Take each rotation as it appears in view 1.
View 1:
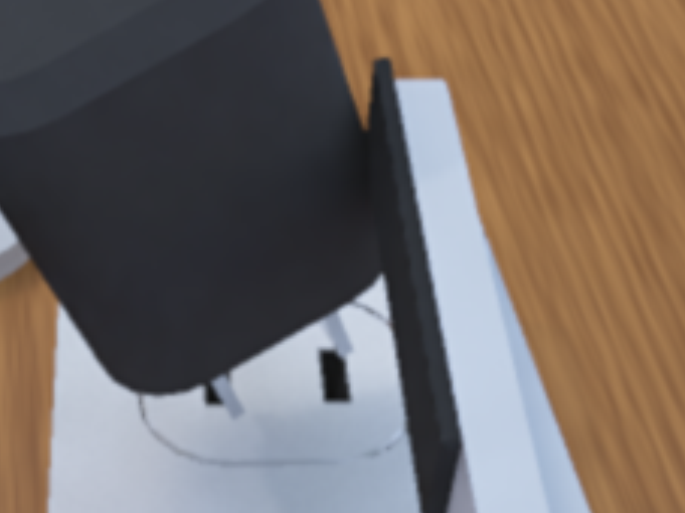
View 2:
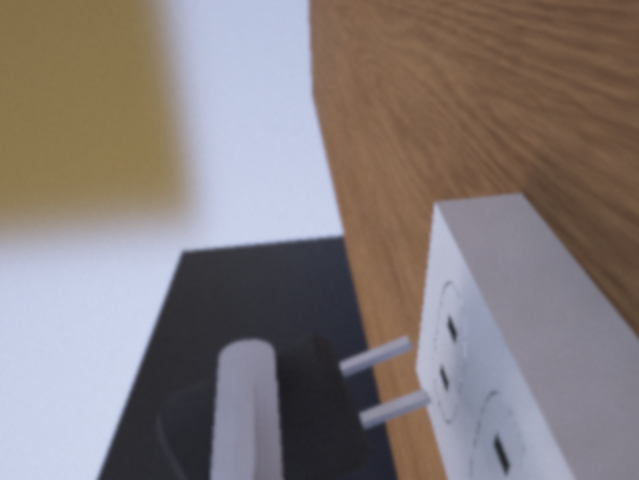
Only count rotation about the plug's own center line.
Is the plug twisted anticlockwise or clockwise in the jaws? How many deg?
Anticlockwise, 22°
